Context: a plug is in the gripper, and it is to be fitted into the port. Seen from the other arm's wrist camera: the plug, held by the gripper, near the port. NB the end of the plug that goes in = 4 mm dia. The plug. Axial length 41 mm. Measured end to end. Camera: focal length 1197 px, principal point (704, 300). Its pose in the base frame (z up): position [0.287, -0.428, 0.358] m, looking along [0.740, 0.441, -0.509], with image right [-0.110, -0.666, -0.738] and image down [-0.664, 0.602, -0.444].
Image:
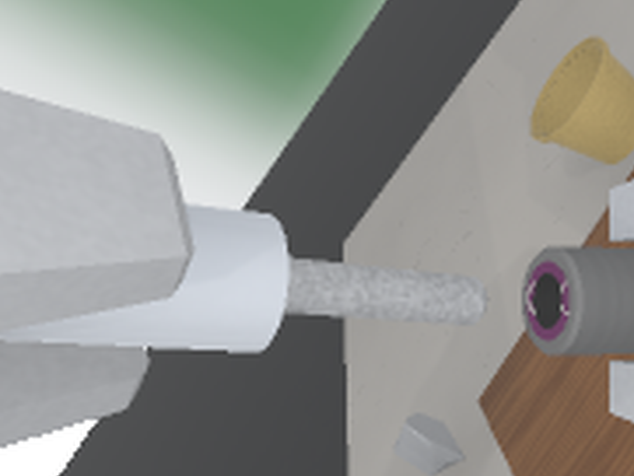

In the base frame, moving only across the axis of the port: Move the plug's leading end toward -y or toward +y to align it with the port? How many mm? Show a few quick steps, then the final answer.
Move toward the bottom of the picture ≈ -0.1 mm, along [-0.66, 0.60, -0.44]
Move further from the camera ≈ -3.4 mm, along [0.64, 0.77, 0.08]
y: -0.1 × 0.6 + -3.4 × 0.77 = -2.7 mm
So: -y, 2.7 mm
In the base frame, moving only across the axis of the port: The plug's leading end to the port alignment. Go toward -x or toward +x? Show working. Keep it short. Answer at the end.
Move toward the bottom of the picture ≈ -0.1 mm, along [-0.66, 0.60, -0.44]
Move further from the camera ≈ -3.4 mm, along [0.64, 0.77, 0.08]
x: -0.1 × -0.66 + -3.4 × 0.64 = -2.1 mm
So: -x
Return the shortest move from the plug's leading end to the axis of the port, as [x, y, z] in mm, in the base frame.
[-2.1, -2.6, -0.3]
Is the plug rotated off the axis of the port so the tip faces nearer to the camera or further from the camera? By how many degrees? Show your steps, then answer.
Tip at (478, 301)
20 mm back along its center line: (231, 280)
If it were straight, that would be at (226, 301)
The difference has a component of 3.7 px nearer to the camera
At about 4.76 px/mm, that's 3.7 / 4.76 = 0.8 mm
Its back end leans asin(0.8 / 20) = 2° that way, so its tip points further from the camera
So: further, 2°
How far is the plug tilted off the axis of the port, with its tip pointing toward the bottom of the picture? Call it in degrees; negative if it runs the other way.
4
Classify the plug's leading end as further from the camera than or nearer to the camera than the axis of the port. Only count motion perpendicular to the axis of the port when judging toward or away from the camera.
further
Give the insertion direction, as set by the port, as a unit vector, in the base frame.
[0.39, -0.23, -0.89]
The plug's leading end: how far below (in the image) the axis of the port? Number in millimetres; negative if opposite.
0.1
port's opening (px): (547, 301)
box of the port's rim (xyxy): [533, 273, 563, 328]
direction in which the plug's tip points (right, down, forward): [0.74, 0.08, 0.67]
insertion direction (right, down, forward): [0.77, 0.00, 0.64]
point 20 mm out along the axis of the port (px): (307, 301)
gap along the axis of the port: 4.5 mm
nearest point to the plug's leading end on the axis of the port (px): (499, 301)
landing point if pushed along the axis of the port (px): (526, 301)
